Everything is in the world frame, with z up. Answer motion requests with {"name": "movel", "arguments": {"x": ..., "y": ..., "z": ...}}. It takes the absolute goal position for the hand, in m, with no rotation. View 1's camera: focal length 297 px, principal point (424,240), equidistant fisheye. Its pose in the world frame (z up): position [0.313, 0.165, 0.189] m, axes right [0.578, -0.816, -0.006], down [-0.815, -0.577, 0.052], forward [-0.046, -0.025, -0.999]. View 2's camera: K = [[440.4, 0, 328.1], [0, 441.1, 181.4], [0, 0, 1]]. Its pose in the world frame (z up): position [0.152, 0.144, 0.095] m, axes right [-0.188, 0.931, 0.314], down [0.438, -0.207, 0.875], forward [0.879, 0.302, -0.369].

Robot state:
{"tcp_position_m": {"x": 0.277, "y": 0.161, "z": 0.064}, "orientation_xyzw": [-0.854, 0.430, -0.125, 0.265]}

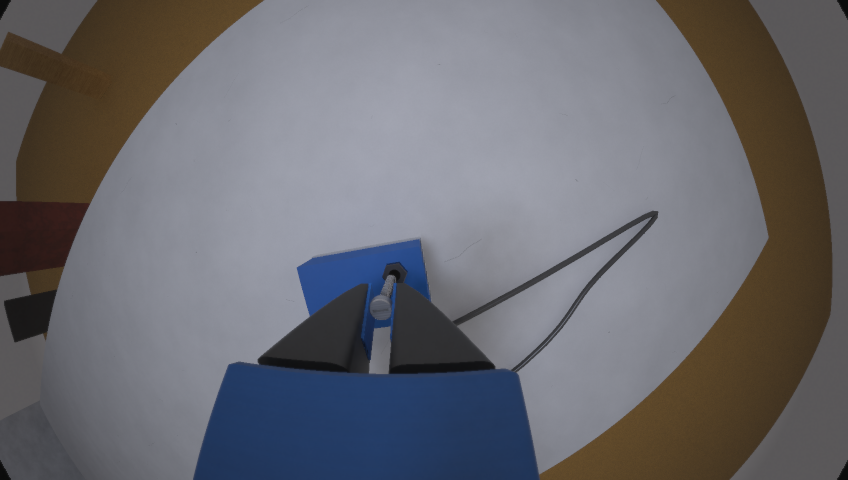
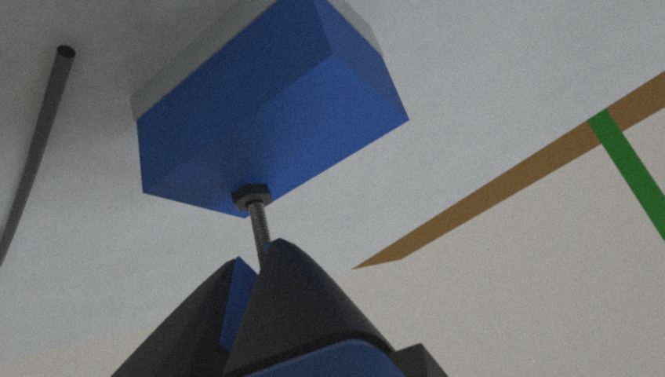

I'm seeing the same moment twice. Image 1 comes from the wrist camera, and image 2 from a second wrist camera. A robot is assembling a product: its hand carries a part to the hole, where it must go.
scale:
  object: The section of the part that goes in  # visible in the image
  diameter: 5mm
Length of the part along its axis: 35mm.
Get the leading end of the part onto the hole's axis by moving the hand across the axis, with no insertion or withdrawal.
{"name": "movel", "arguments": {"x": 0.279, "y": 0.161, "z": 0.064}}

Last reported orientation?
[-0.854, 0.430, -0.125, 0.265]
